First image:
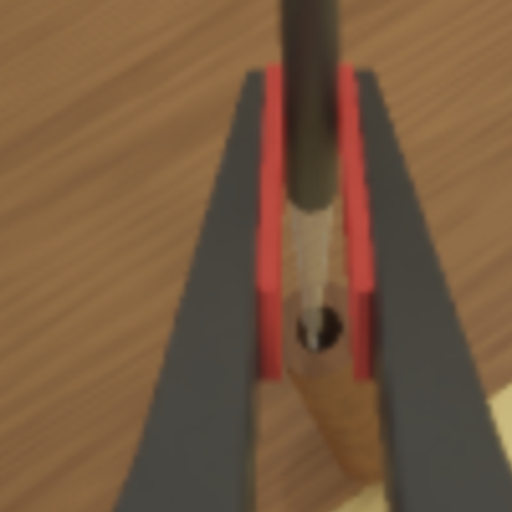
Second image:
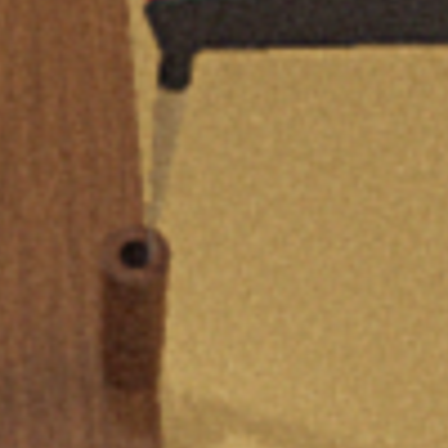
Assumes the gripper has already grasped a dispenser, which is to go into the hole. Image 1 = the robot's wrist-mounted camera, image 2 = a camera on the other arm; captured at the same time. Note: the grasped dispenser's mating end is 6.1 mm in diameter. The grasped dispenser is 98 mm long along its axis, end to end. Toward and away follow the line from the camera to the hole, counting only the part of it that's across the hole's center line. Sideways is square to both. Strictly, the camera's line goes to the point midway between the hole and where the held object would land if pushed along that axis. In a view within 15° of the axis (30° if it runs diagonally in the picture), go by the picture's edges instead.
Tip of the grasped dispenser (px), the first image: [312, 347]
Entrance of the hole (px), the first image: [319, 328]
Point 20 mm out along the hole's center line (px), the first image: [293, 273]
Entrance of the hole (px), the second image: [135, 254]
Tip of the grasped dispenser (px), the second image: [148, 260]
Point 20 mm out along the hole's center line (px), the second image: [137, 200]
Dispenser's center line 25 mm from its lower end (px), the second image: [160, 175]
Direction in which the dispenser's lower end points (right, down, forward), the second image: [-0.09, 0.64, 0.76]
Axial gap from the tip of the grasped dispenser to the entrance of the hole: 1.0 mm
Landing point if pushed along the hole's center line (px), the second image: [148, 263]
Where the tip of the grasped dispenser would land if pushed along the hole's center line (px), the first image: [313, 349]
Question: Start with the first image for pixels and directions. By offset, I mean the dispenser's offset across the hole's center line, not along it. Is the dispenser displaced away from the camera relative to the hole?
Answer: No
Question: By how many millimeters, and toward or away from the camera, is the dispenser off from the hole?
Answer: 2.6 mm toward the camera.
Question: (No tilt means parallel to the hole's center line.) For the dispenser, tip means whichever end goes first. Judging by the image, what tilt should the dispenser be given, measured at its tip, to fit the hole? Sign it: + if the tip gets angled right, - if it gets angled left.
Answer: 10.4°
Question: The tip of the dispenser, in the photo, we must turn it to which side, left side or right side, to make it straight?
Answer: right
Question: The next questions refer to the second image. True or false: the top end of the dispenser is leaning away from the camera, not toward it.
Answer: True
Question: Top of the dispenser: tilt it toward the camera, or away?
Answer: Toward
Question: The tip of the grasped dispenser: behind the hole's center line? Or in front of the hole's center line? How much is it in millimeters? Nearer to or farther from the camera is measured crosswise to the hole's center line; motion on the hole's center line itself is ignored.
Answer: 2.2 mm in front
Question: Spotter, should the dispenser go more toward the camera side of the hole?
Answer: No
